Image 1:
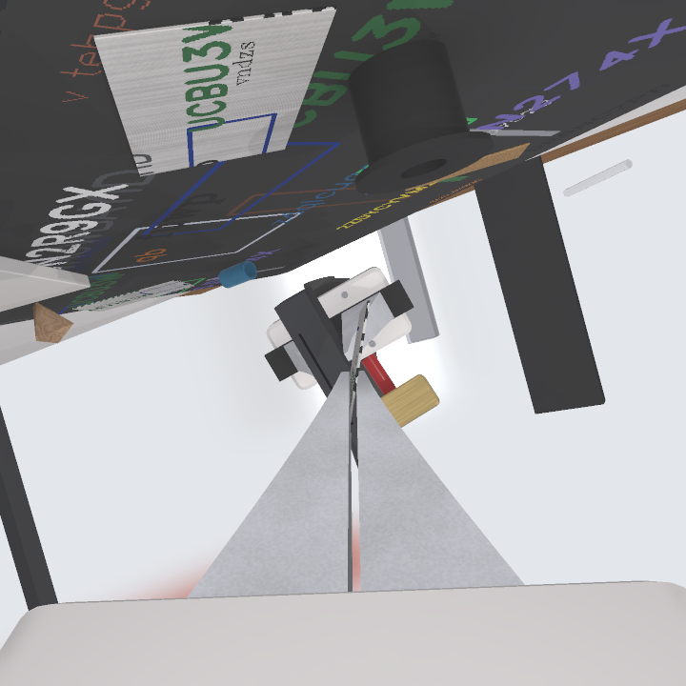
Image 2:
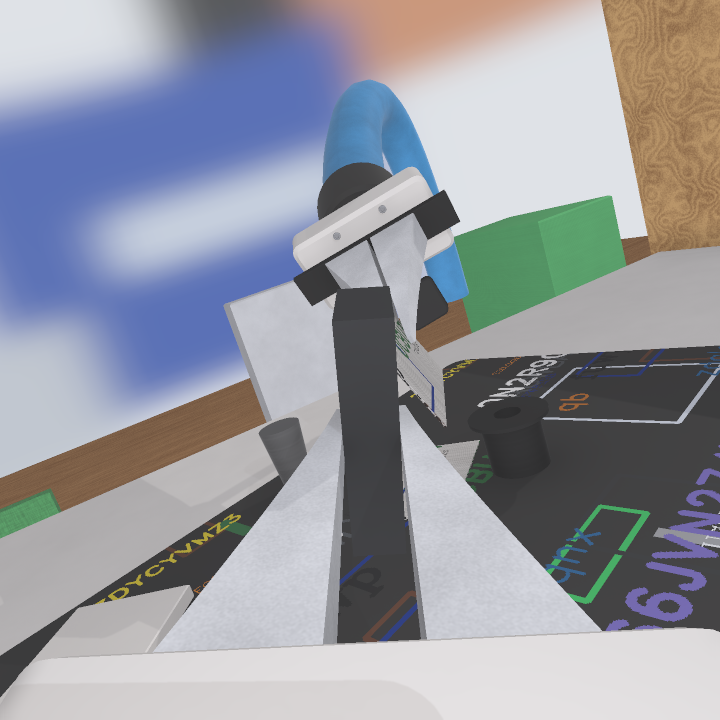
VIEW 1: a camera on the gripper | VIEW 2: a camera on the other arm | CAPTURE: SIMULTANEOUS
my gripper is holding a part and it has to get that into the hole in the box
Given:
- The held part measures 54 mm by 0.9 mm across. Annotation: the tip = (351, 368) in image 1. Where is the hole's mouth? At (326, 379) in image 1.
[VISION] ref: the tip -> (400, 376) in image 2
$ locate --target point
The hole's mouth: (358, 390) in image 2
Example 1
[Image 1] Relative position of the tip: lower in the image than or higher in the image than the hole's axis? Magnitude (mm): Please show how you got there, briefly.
Tip at (351, 368), hole at (326, 379)
Gap along the axis ≈ 14.0 mm
Pushed straight in, it lands at (352, 362)
Its miss has a component of 17.8 px toward the top of the picture
Scale that way ≈ 1.93 px/mm
Offset = 17.8 / 1.93 = 9.2 mm
Answer: Higher, 9.2 mm
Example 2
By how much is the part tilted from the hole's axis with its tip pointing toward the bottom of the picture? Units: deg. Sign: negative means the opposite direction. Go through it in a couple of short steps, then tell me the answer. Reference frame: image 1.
Tip at (351, 368)
50 mm back along its center line: (353, 375)
If it were straight, that would be at (350, 396)
The difference has a component of 20.6 px toward the top of the picture
At about 2.49 px/mm, that's 20.6 / 2.49 = 8.3 mm
Its back end leans asin(8.3 / 50) = 10° that way, so its tip points toward the bottom of the picture
Answer: 10
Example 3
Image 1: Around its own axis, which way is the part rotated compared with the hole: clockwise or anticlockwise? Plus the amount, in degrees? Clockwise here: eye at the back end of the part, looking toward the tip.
Clockwise, 38°
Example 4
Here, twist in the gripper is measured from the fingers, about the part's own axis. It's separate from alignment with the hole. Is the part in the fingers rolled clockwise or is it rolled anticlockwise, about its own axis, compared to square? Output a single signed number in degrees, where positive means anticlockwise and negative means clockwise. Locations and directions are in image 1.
-12
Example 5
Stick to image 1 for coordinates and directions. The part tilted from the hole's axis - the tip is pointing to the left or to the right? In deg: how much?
Left, 1°
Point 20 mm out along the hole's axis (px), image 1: (324, 389)
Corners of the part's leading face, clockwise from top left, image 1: (359, 315), (361, 315), (344, 421), (342, 420)
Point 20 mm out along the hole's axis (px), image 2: (359, 369)
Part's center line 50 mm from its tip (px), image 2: (405, 347)
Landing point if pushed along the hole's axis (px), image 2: (402, 391)
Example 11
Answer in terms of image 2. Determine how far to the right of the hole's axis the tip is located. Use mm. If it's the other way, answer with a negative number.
15.9
